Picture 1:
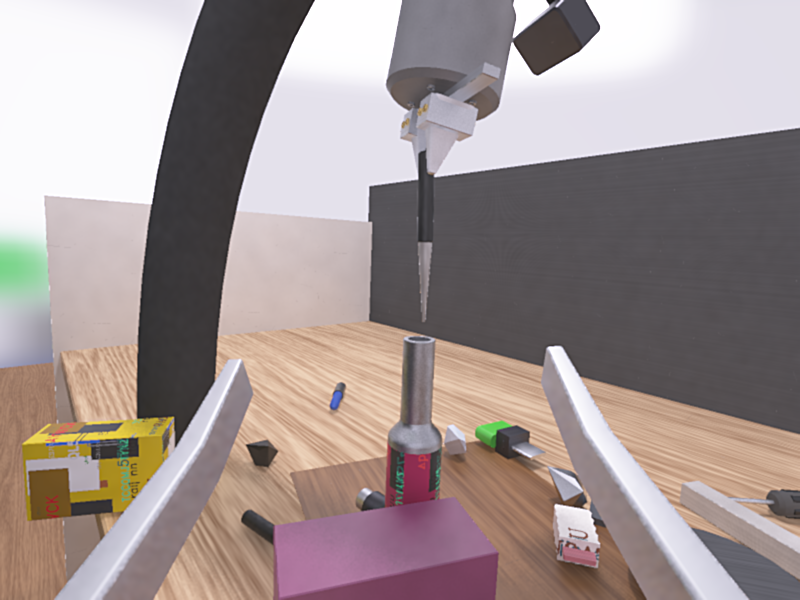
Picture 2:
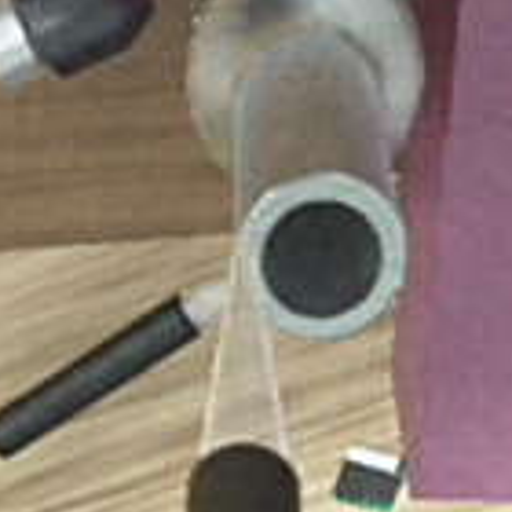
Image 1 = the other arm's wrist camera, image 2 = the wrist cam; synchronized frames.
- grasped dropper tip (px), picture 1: (423, 321)
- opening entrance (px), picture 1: (419, 339)
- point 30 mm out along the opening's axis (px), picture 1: (421, 294)
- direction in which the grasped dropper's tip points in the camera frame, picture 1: [-0.01, 0.99, 0.13]
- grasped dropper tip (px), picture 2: (243, 241)
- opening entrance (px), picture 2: (321, 260)
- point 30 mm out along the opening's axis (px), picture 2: (331, 370)
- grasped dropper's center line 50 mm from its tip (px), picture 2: (243, 463)
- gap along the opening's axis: 9.7 mm
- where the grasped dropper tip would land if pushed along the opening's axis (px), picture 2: (243, 209)
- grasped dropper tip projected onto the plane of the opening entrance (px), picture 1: (423, 335)
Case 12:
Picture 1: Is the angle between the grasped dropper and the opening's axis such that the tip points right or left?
right
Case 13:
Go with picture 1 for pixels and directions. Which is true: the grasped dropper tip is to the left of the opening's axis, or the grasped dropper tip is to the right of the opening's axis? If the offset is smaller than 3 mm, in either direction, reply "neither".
neither
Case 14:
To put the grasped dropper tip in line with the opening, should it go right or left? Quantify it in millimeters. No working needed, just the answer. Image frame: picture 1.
left, 2.3 mm
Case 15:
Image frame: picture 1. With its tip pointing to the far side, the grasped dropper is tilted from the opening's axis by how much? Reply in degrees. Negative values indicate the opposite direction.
0
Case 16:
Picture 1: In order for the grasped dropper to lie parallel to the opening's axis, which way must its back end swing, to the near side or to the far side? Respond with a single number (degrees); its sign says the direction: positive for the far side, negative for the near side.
0
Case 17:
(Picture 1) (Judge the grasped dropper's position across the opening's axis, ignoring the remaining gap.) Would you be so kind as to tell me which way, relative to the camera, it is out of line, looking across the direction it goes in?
Away from the camera
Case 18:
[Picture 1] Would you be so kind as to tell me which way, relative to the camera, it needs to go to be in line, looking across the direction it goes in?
Toward the camera
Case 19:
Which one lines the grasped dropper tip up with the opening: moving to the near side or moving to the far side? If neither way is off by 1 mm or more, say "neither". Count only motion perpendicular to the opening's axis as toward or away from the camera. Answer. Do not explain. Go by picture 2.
far side
